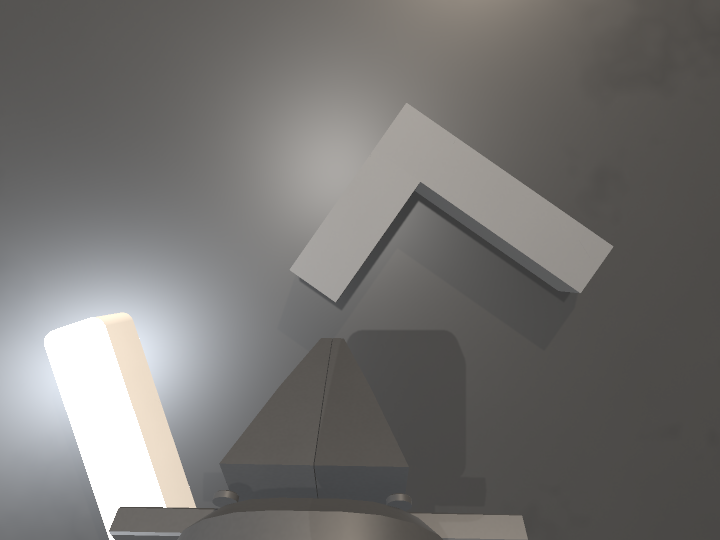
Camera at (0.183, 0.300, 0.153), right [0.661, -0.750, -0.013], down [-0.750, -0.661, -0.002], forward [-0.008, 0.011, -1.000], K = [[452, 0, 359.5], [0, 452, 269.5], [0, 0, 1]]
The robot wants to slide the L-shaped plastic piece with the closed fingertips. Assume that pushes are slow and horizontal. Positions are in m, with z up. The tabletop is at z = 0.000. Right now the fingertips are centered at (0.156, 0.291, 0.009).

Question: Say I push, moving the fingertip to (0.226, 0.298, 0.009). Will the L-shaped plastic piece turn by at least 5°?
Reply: No

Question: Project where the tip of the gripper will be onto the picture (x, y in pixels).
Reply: (462, 174)

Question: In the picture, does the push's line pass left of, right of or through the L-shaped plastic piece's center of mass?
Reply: Through it

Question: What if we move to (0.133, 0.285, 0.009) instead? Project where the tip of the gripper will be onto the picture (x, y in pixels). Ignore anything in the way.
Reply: (300, 420)

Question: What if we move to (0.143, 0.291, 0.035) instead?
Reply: (292, 410)

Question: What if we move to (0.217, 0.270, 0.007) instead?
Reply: (508, 253)

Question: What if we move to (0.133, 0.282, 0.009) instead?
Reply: (306, 426)

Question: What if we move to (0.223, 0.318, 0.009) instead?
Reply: (409, 139)
